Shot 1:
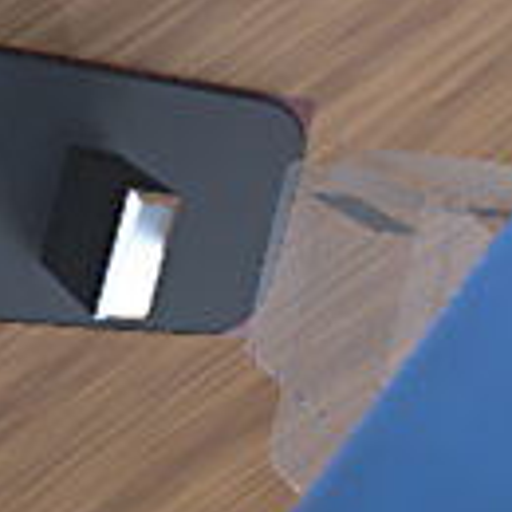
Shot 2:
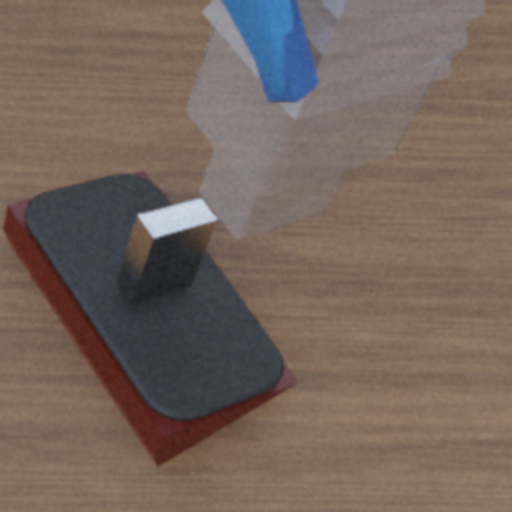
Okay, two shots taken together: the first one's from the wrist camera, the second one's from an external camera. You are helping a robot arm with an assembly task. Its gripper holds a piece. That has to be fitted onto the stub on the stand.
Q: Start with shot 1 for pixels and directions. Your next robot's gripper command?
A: Twist the piece 2 degrees clockwise, as seen from its rear end. Shift the piece 16.9 mm left and 1.6 mm down in the image. Then guide it straight on.
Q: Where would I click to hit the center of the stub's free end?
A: x=142, y=259
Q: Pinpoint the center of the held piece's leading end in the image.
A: x=315, y=260
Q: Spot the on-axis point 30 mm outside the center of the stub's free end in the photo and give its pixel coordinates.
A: x=236, y=337
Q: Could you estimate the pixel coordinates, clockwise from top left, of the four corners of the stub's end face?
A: x=140, y=203, x=172, y=206, x=143, y=315, x=110, y=313
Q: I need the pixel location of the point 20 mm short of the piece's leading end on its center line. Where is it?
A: x=392, y=311
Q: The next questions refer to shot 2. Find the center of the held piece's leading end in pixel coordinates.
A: x=263, y=201
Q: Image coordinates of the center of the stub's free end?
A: x=179, y=213
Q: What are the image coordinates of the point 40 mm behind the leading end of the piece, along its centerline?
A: x=326, y=54
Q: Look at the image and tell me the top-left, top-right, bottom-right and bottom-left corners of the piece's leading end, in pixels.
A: x=196, y=191, x=287, y=162, x=327, y=210, x=237, y=242
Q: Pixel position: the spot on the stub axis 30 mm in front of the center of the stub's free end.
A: x=214, y=114
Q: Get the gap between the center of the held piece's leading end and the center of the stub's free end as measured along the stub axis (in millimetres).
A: 17.6 mm
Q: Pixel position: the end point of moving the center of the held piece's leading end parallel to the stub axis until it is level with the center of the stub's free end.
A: x=240, y=255
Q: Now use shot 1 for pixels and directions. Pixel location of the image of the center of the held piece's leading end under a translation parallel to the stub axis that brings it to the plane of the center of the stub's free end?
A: x=257, y=222
